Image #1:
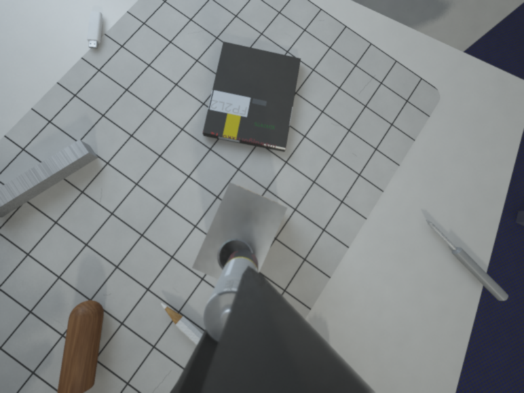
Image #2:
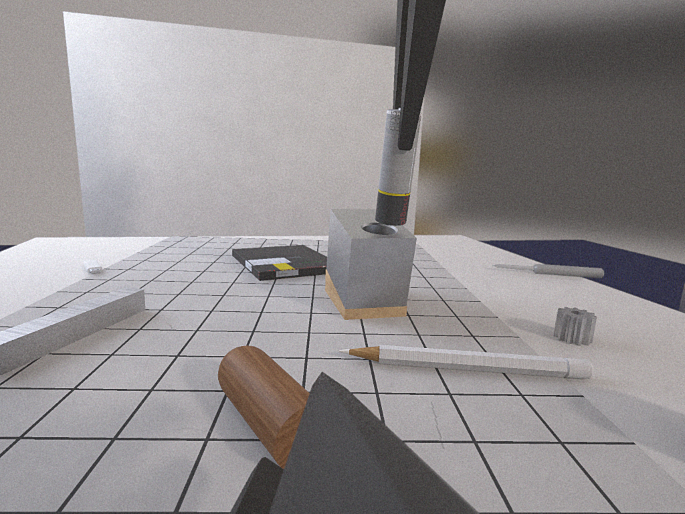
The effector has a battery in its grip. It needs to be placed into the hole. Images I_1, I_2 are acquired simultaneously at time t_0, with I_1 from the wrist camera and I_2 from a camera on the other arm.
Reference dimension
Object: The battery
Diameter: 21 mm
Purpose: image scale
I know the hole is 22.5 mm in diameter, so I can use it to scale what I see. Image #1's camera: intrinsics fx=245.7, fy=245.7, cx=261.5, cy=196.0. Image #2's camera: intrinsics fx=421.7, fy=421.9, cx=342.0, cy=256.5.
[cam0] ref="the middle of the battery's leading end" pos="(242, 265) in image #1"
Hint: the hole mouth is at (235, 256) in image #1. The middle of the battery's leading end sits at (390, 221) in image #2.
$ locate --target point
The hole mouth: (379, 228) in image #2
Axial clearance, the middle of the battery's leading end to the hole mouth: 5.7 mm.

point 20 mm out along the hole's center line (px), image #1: (232, 265)
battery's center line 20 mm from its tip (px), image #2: (394, 191)
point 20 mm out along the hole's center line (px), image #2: (382, 199)
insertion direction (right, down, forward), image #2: [-0.08, 0.92, 0.38]
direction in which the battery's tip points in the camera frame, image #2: [-0.08, 0.92, 0.38]
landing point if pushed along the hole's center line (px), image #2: (389, 229)
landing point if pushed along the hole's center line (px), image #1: (243, 262)
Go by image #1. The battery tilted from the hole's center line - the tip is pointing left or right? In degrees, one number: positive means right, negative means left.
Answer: 0
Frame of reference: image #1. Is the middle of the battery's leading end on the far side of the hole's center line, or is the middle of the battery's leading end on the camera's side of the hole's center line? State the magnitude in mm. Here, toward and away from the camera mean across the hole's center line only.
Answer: 2 mm to the far side
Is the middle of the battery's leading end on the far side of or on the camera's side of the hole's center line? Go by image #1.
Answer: far side
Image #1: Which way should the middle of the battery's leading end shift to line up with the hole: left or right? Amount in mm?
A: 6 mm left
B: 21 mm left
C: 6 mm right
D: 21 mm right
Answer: A
